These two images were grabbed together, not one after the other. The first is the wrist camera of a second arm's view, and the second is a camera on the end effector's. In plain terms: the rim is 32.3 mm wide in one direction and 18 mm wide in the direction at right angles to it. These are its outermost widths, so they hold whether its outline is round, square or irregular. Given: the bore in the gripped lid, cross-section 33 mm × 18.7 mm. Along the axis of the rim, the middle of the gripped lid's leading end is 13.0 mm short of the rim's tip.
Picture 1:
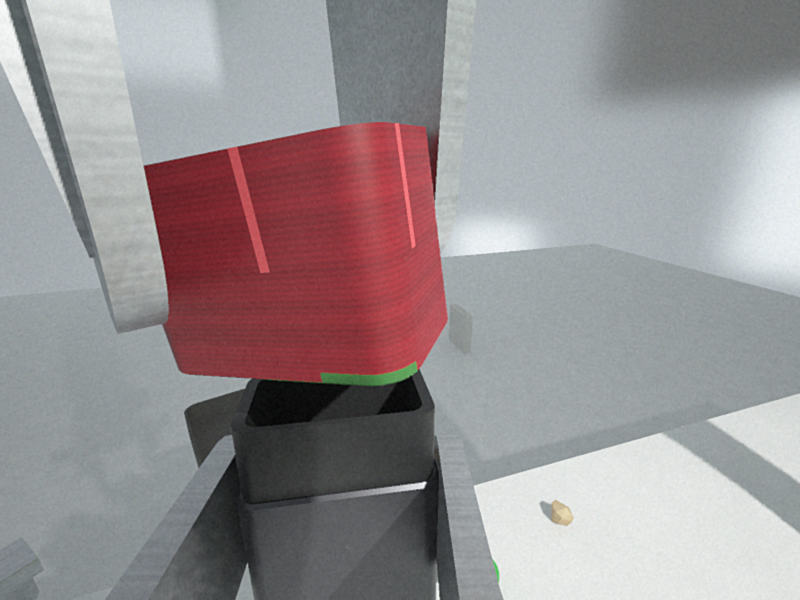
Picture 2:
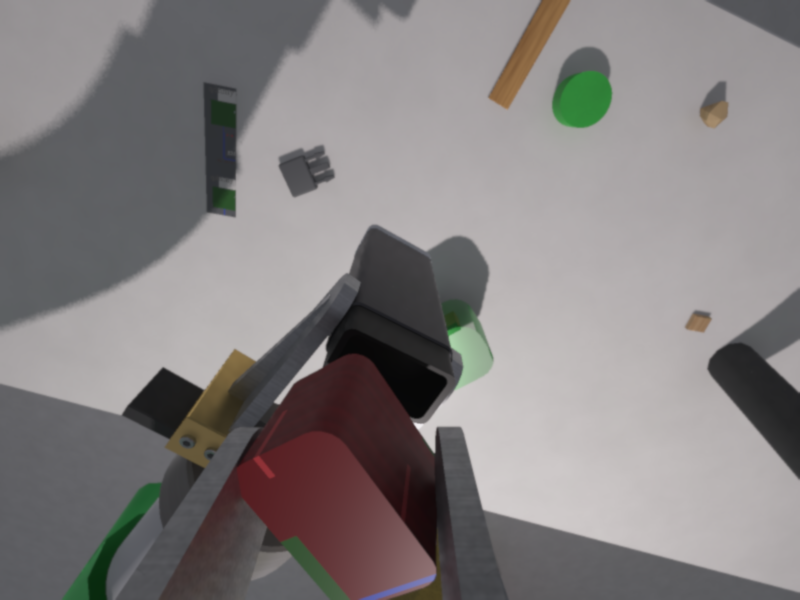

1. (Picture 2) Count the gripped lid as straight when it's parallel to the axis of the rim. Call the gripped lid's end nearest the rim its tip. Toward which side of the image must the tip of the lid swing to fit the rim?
Left
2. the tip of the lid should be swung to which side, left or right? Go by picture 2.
left
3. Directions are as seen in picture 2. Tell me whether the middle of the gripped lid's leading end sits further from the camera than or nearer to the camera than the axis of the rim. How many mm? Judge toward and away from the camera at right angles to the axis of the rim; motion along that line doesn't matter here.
5 mm further
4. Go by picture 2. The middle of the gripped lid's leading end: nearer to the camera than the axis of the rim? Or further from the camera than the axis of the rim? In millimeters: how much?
5 mm further
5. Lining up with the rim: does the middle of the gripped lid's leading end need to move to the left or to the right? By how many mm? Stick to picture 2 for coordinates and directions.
5 mm right
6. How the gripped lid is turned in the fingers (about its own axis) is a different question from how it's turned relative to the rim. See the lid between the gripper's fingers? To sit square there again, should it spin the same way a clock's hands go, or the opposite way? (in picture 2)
It should spin the same way as a clock's hands, by 31°.
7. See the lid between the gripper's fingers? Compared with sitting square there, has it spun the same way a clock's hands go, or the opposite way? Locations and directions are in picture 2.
It has spun the opposite way to a clock's hands, by 31°.
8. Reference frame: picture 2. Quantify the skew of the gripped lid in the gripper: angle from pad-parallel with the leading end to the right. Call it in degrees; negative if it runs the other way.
5
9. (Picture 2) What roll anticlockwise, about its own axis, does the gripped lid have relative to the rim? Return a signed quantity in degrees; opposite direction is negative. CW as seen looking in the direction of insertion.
-29
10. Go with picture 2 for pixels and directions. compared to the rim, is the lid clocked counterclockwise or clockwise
clockwise
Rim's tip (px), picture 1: [336, 392]
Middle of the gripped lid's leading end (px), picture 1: [316, 341]
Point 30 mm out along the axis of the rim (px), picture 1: [323, 219]
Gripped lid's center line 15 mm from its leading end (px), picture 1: [293, 242]
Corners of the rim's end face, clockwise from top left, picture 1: [250, 375], [416, 361], [438, 412], [226, 434]
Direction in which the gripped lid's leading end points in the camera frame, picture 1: [0.14, 0.94, 0.32]
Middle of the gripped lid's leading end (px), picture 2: [365, 429]
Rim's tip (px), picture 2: [388, 379]
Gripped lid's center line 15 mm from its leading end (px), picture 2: [351, 476]
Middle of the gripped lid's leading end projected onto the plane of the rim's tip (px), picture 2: [368, 395]
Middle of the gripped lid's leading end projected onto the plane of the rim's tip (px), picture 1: [323, 416]
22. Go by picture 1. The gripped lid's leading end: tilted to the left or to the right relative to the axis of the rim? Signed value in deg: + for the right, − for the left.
8
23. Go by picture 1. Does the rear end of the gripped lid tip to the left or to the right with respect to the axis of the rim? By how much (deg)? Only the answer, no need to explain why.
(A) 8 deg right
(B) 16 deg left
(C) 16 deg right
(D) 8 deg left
D
